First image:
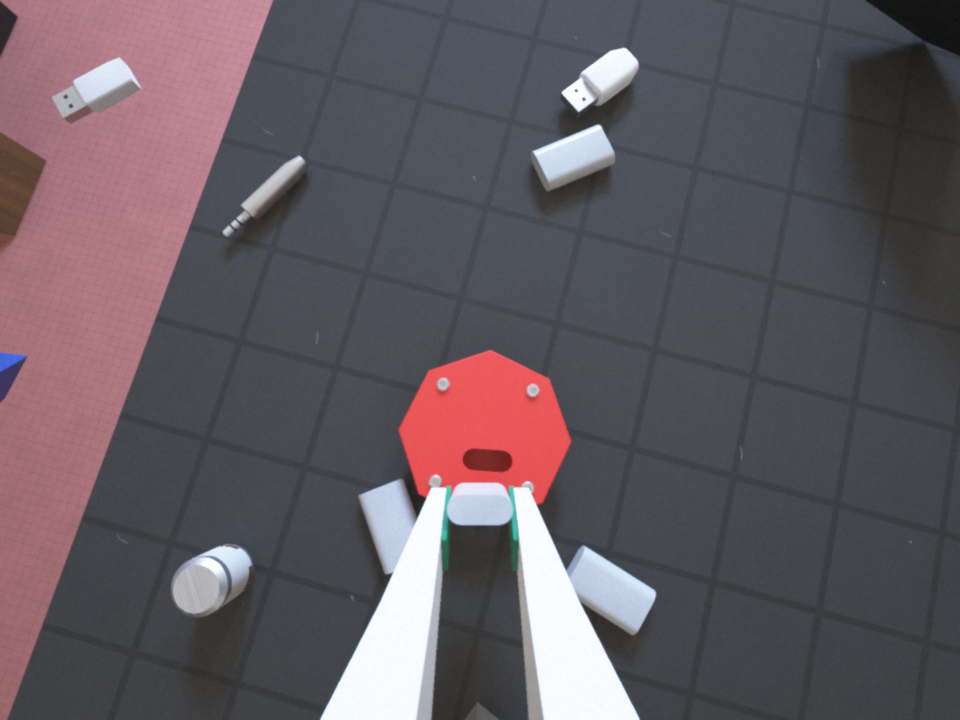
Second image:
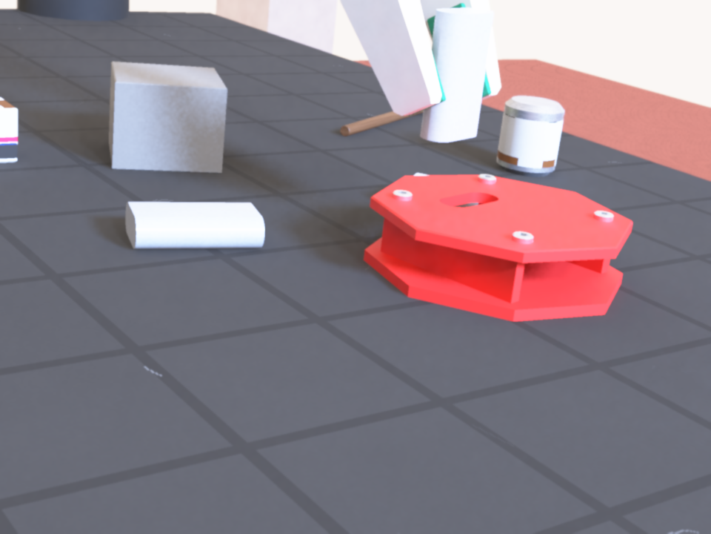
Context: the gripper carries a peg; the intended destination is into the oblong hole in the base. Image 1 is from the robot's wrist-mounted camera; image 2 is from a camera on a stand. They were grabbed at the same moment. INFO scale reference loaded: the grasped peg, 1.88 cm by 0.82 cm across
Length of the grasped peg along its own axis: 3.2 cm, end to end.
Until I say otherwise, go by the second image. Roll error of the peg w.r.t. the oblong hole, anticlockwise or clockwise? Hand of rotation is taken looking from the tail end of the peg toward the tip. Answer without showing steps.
anticlockwise

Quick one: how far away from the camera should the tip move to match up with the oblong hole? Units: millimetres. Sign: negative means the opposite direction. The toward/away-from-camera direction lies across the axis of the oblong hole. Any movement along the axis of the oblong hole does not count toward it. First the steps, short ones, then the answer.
Tip at (448, 135), oblong hole at (469, 199)
Gap along the axis ≈ 13.7 mm
Pushed straight in, it lands at (441, 187)
Its miss has a component of 8.4 px further from the camera
Scale that way ≈ 1.01 px/mm
Offset = 8.4 / 1.01 = 8.3 mm
So: -8.3

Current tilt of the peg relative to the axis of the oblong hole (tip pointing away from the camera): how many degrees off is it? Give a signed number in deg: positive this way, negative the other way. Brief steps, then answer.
Tip at (448, 135)
30 mm back along its center line: (464, 17)
If it were straight, that would be at (464, 17)
The difference has a component of 0.0 px nearer to the camera
At about 0.46 px/mm, that's 0.0 / 0.46 = 0.0 mm
Its tail end leans asin(0.0 / 30) = 0° that way
So: 0

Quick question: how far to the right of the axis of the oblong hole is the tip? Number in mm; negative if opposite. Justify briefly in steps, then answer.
Tip at (448, 135), oblong hole at (469, 199)
Gap along the axis ≈ 13.7 mm
Pushed straight in, it lands at (441, 187)
Its miss has a component of 29.3 px to the left
Scale that way ≈ 3.91 px/mm
Offset = 29.3 / 3.91 = 7.5 mm
So: -7.5
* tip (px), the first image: (480, 494)
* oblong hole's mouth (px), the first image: (487, 460)
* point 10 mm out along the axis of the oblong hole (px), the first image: (488, 462)
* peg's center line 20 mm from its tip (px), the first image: (480, 503)
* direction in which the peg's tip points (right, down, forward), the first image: [0.00, 0.14, 0.99]
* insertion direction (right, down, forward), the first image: [0.00, 0.14, 0.99]
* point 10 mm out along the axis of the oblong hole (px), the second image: (475, 161)
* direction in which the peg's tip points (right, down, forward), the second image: [-0.10, 0.94, 0.33]
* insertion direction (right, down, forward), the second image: [-0.10, 0.94, 0.33]
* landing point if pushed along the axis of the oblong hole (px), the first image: (480, 489)
